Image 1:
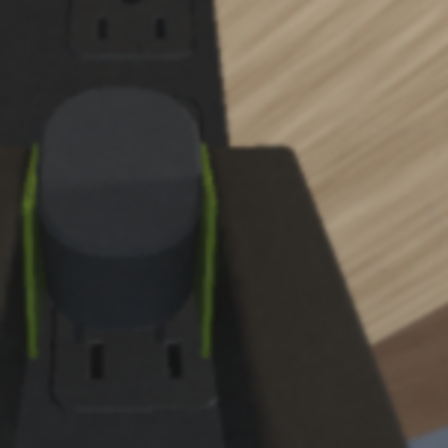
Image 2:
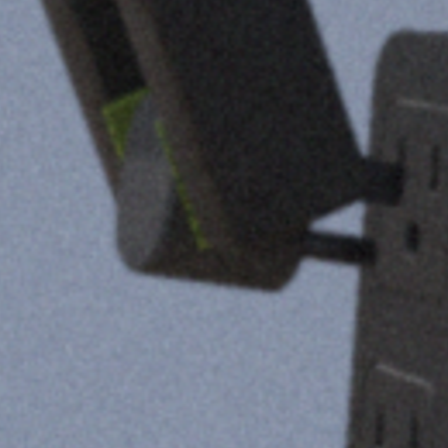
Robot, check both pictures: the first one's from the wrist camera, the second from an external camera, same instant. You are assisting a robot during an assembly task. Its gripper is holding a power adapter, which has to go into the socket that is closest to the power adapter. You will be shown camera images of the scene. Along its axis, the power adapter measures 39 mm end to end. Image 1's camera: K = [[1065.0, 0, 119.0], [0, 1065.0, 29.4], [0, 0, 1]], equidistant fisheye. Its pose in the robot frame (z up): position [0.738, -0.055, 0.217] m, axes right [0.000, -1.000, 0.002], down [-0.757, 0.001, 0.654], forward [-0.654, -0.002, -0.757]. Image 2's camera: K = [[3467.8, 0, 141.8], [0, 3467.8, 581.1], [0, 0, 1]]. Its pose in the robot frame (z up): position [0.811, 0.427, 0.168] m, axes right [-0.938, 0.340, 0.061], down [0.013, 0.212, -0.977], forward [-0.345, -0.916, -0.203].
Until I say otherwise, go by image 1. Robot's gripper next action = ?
Tilt the power adapter's rear end 7° to the far side, pivoting on its tip. Move the power adapter 3 mm right and 2 mm to the near side. Then guide it straight in.
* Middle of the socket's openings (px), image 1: [134, 333]
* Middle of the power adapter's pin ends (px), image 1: [119, 299]
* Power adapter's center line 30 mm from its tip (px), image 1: [119, 199]
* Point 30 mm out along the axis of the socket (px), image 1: [137, 221]
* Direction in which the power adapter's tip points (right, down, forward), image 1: [0.00, 0.68, 0.74]
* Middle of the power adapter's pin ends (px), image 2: [379, 215]
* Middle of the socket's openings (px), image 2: [414, 199]
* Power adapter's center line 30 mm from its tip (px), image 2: [198, 187]
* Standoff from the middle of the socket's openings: 7 mm
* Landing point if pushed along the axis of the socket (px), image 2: [419, 216]
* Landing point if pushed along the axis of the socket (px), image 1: [119, 322]
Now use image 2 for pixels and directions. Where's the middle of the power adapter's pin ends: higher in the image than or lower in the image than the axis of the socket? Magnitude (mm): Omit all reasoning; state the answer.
Lower, 3 mm
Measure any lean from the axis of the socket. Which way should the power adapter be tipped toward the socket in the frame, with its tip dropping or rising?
rising
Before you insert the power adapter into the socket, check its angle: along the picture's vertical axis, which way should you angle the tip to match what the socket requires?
Up
